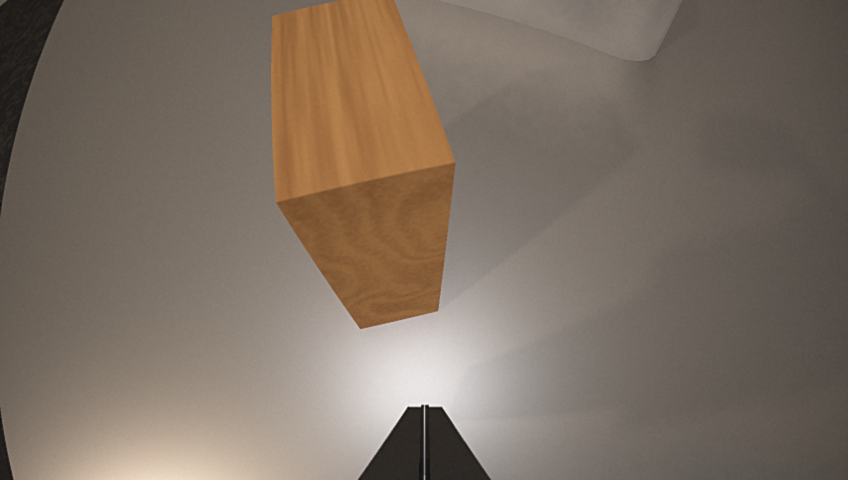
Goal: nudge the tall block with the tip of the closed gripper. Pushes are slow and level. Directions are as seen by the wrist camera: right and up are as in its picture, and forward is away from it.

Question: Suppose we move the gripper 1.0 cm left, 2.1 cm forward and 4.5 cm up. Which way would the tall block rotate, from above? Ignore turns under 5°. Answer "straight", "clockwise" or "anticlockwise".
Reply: straight

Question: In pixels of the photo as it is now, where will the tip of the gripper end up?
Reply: (395, 280)
